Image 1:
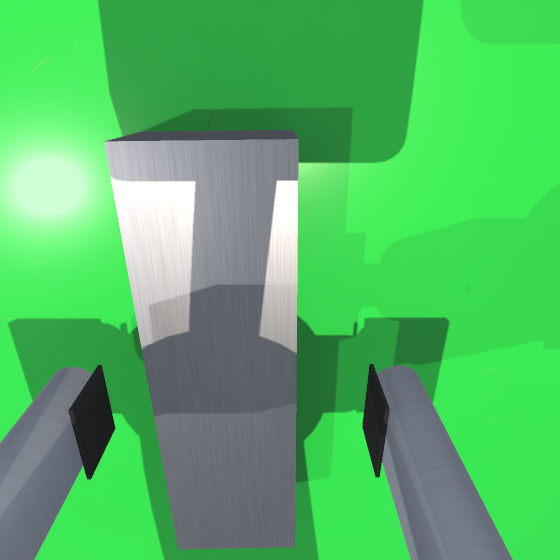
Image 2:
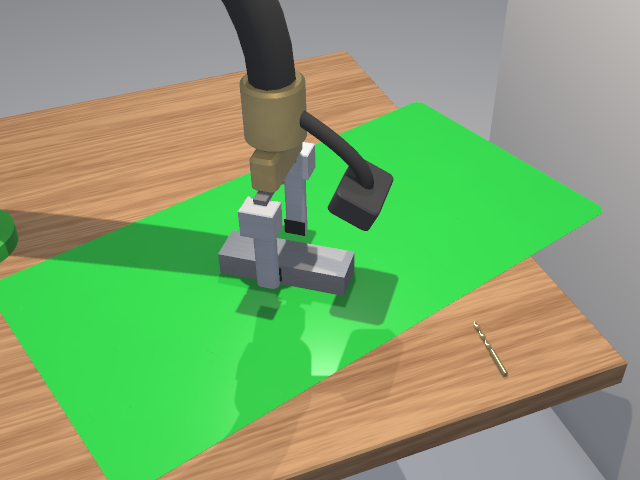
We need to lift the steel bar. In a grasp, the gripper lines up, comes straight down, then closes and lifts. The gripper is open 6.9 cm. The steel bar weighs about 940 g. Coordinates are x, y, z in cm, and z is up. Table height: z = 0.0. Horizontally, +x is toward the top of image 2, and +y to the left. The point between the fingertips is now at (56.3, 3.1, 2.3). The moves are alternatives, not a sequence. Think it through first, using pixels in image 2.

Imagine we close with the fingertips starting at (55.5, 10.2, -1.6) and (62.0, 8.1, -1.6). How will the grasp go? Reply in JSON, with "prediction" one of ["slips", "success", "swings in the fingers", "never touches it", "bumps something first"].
Open fingertips: (214, 291) and (240, 249)
Their height above the table: -1.6 cm
Way in: a finger hits the table at (222, 283).
Answer: {"prediction": "bumps something first"}

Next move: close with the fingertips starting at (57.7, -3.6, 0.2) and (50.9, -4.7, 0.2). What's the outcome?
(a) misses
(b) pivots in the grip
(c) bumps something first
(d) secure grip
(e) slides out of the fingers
Open fingertips: (351, 261) and (365, 309)
Their height above the table: 0.2 cm
Way in: clear.
The fingers overlap it by 2.2 cm from their tips.
They meet a corner or a slope.
That's too steep for friction to hold.
Answer: e

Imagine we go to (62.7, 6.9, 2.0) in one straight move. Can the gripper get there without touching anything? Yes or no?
Path of the gripper's tip: (283, 255) to (249, 219)
Height above the table: 2.3 cm to 2.0 cm
After 2.8 cm, a finger hits the steel bar at (247, 261).
Answer: No

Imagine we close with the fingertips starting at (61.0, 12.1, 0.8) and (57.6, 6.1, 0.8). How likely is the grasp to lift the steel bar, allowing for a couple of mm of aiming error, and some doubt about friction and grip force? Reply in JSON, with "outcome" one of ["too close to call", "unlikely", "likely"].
Open fingertips: (199, 239) and (255, 259)
Their height above the table: 0.8 cm
Way in: a finger hits the steel bar at (248, 253).
Answer: {"outcome": "unlikely"}

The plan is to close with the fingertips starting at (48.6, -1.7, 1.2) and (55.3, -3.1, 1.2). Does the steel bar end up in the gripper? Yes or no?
Open fingertips: (334, 319) and (347, 270)
Their height above the table: 1.2 cm
Way in: a finger hits the steel bar at (351, 260).
Answer: No

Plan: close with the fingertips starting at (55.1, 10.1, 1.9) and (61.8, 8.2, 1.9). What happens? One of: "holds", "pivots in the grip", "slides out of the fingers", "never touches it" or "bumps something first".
Open fingertips: (211, 268) and (236, 225)
Their height above the table: 1.9 cm
Way in: clear.
The fingers overlap it by 0.5 cm from their tips.
Width at the pads: 3.8 cm
Once gripped, the pads press on it head-on.
Weight: about 940 g
Center of mass: (286, 262), 6.1 cm horizontally from the middle of where it's gripped
That's more twist than the pads can resist.
Answer: pivots in the grip

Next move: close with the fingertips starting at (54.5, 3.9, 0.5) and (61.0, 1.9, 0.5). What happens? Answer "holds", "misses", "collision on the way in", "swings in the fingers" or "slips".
Open fingertips: (275, 282) and (298, 239)
Their height above the table: 0.5 cm
Way in: clear.
The fingers overlap it by 1.9 cm from their tips.
Width at the pads: 3.8 cm
Once gripped, the pads press on it head-on.
Weight: about 940 g
Center of mass: (286, 262), 0.4 cm horizontally from the middle of where it's gripped
The pads can hold that.
Answer: holds
